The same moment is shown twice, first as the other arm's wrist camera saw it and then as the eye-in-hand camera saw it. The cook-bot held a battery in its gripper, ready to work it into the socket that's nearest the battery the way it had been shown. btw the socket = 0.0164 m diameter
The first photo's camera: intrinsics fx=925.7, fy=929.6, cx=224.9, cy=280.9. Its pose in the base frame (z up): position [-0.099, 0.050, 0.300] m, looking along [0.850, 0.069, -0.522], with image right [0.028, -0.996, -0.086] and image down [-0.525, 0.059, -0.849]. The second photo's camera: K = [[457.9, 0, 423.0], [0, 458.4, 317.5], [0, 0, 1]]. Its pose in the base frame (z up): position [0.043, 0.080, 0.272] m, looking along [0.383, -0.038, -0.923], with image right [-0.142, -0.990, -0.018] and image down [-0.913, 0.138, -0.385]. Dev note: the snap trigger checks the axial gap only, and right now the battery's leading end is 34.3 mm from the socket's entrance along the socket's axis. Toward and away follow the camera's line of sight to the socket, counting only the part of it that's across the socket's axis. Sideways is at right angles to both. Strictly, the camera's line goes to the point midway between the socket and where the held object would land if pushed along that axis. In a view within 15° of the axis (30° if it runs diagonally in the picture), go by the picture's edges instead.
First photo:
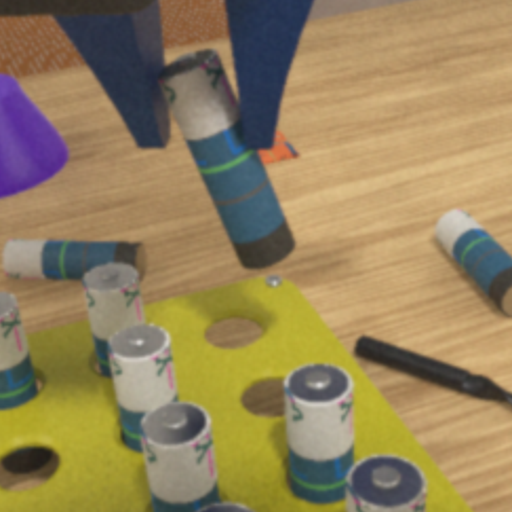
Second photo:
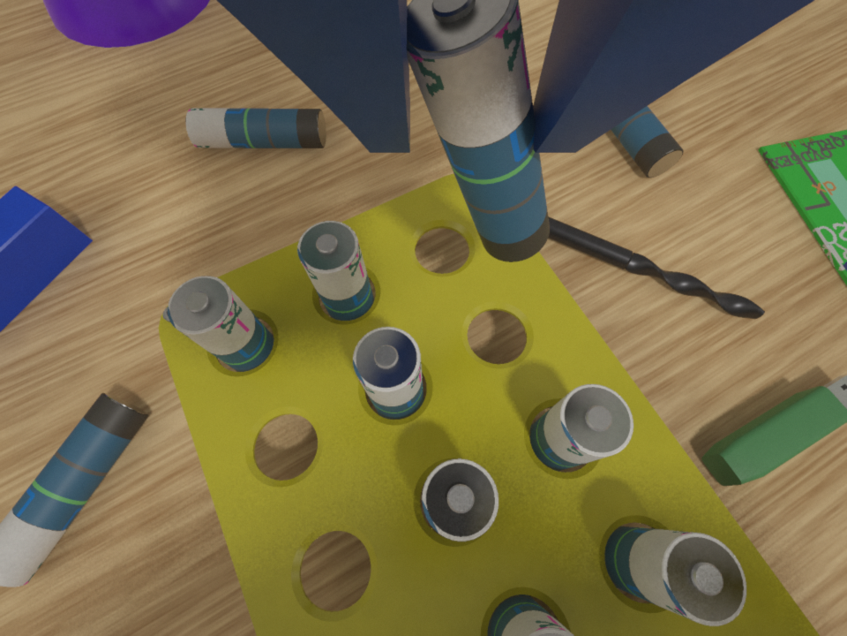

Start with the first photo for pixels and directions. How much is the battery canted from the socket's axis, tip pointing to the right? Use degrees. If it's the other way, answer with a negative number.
+17

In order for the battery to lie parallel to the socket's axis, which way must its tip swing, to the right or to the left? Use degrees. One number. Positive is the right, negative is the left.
-17

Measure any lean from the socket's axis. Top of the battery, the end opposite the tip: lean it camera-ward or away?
Camera-ward

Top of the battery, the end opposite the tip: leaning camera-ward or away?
Away

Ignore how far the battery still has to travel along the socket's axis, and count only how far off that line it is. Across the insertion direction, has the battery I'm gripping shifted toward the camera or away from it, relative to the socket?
It has shifted away from the camera.

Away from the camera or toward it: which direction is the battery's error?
Away from the camera.
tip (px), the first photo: [268, 253]
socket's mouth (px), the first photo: [272, 392]
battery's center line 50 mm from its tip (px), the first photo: [185, 62]
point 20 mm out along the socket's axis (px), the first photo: [267, 326]
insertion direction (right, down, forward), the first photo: [0.09, 0.85, 0.52]
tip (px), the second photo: [515, 232]
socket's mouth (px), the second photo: [497, 334]
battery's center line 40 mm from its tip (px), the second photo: [473, 79]
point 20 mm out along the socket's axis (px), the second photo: [508, 303]
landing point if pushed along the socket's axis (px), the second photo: [494, 300]
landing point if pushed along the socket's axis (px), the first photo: [276, 368]
